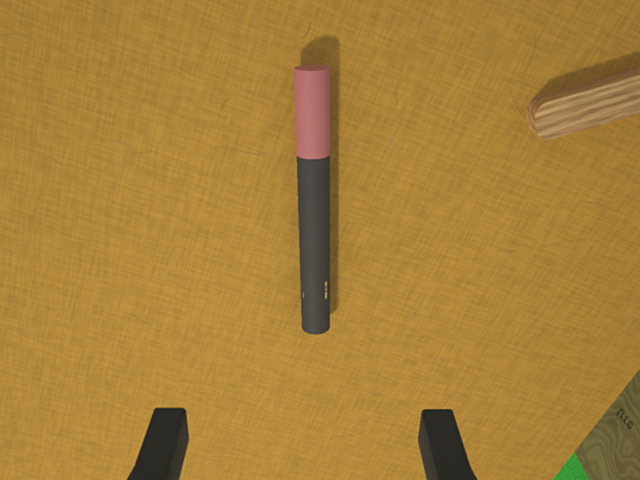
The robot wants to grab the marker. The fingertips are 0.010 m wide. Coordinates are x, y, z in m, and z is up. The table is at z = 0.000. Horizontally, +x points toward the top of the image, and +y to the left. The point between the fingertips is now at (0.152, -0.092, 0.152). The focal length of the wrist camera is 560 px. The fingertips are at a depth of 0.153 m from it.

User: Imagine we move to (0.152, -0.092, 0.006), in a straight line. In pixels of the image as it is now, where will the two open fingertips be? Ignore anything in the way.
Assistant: (244, 209) and (369, 211)

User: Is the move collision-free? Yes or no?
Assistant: Yes

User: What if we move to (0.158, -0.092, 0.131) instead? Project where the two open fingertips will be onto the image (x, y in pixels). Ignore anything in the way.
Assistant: (199, 354) and (408, 356)

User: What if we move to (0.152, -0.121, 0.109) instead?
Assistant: (297, 328) and (480, 330)

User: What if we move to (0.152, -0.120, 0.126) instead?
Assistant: (294, 361) and (493, 362)

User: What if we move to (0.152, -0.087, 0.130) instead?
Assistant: (184, 369) and (388, 371)

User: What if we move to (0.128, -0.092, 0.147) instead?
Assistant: (199, 468) and (409, 469)

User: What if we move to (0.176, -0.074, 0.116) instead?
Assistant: (142, 277) and (345, 280)

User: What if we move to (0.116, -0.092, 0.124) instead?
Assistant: (214, 440) and (396, 441)
